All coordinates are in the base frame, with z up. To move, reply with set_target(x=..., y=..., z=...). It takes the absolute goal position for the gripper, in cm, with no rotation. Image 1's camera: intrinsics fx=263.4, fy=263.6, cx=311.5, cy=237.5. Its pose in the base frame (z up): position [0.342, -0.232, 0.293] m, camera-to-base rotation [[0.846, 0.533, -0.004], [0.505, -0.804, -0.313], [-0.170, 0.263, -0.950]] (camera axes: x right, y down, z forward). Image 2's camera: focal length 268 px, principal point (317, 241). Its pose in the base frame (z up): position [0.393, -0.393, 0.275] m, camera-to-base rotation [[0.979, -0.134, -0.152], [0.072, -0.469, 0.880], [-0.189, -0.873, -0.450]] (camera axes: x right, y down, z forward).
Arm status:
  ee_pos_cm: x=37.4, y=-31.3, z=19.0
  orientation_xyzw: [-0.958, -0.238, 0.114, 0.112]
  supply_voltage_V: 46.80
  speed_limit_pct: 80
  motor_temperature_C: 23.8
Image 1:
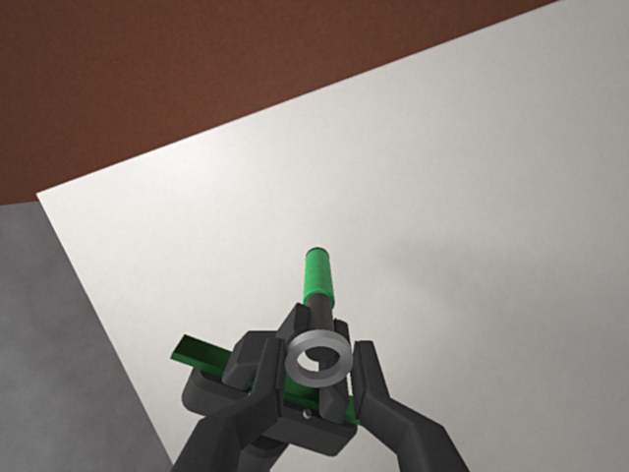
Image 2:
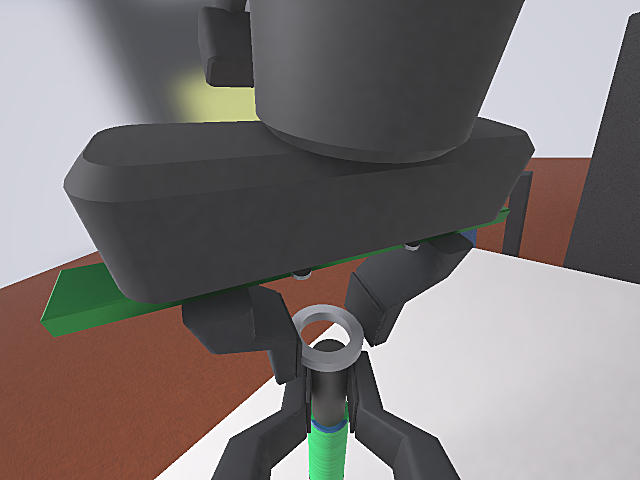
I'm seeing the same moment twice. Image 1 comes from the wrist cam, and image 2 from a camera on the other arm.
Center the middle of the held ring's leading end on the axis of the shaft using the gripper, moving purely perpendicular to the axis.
set_target(x=37.6, y=-31.5, z=19.0)

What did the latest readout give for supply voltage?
46.80 V

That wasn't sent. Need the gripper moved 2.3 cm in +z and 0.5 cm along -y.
set_target(x=37.4, y=-31.8, z=21.3)
